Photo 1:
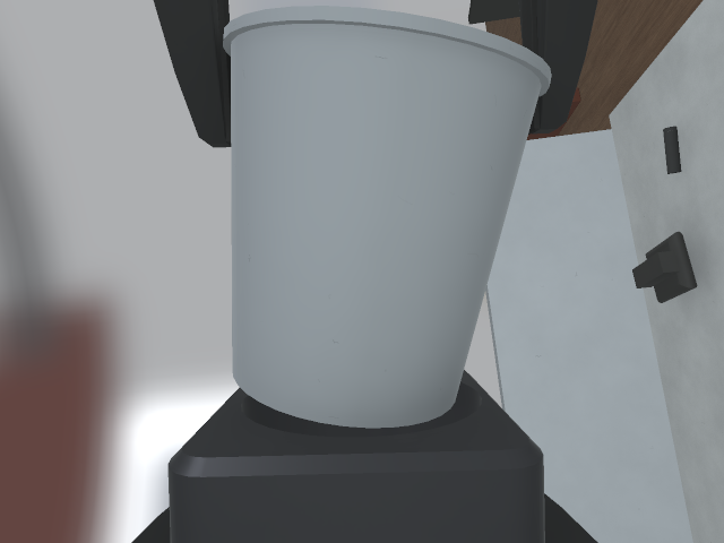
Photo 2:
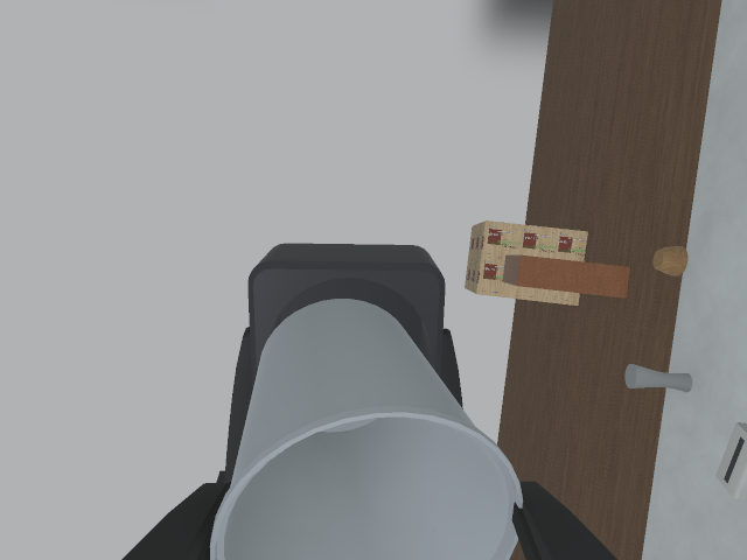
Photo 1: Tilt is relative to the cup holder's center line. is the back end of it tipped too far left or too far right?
right
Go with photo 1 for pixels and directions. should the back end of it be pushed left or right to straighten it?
left
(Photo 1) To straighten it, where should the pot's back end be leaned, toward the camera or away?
It should be leaned away from the camera.
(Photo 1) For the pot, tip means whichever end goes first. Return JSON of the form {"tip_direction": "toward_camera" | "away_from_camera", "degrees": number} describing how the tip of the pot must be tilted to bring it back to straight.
{"tip_direction": "toward_camera", "degrees": 8}
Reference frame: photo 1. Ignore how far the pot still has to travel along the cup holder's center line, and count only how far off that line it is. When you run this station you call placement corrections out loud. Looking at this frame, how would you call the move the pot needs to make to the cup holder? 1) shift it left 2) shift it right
2
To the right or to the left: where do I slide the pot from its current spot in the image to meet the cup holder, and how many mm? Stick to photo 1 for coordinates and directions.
To the right, 3.6 mm
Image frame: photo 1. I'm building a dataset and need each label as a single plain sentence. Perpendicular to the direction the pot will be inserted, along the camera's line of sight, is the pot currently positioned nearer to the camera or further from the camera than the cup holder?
It is positioned nearer to the camera.
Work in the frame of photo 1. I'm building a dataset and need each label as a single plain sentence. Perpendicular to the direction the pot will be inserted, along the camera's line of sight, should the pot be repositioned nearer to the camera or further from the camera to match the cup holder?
It should be repositioned further from the camera.
